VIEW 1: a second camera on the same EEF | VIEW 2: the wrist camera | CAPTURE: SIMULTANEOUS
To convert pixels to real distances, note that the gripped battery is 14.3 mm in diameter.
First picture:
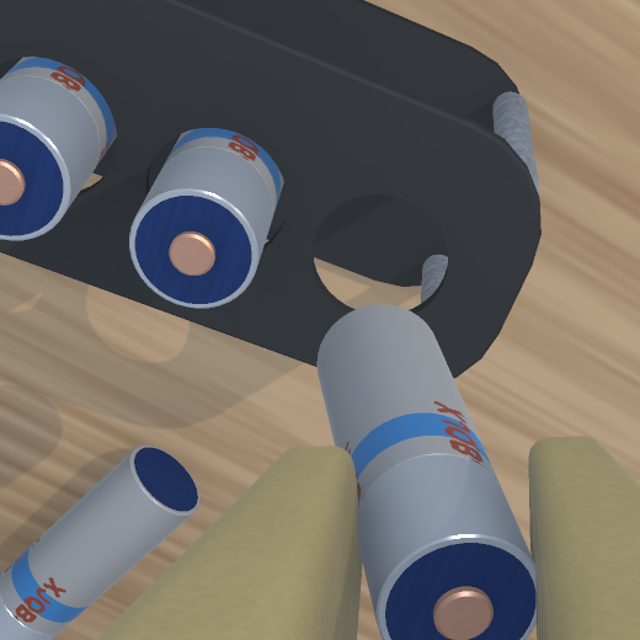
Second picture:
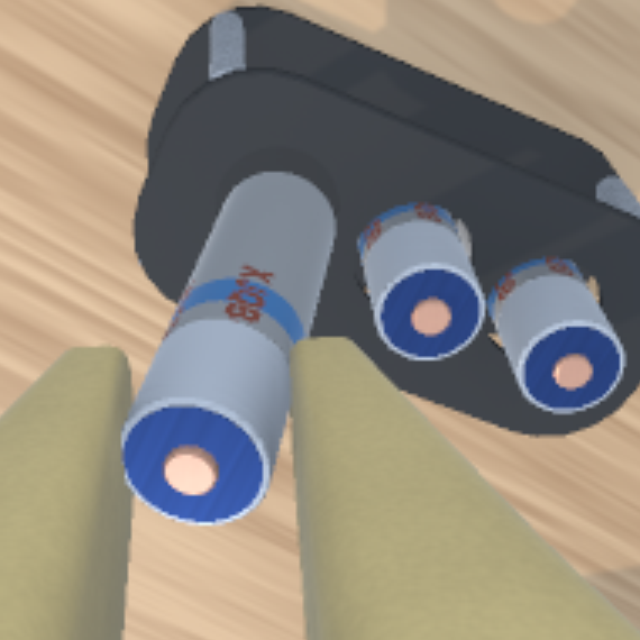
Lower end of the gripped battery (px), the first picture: (378, 360)
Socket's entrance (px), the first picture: (380, 259)
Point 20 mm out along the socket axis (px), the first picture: (371, 331)
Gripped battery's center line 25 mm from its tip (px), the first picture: (413, 464)
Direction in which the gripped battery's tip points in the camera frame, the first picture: [-0.20, -0.49, 0.85]
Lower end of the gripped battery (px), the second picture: (278, 223)
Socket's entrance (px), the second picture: (276, 205)
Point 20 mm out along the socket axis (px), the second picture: (282, 267)
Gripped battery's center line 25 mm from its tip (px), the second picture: (242, 325)
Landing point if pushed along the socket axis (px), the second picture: (273, 172)
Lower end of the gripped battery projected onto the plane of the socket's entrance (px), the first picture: (385, 295)
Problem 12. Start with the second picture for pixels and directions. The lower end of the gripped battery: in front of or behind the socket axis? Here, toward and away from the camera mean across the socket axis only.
In front
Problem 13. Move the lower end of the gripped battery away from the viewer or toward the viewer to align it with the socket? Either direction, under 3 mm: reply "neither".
Away
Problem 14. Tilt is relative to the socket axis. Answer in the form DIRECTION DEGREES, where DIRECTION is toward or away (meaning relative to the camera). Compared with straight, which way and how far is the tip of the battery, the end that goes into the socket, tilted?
toward 2
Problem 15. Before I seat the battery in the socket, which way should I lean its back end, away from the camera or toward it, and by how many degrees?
Toward the camera, by 2 degrees.
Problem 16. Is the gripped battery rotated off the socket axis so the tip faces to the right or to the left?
Right
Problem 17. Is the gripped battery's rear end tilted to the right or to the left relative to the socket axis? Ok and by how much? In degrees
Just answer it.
11° left
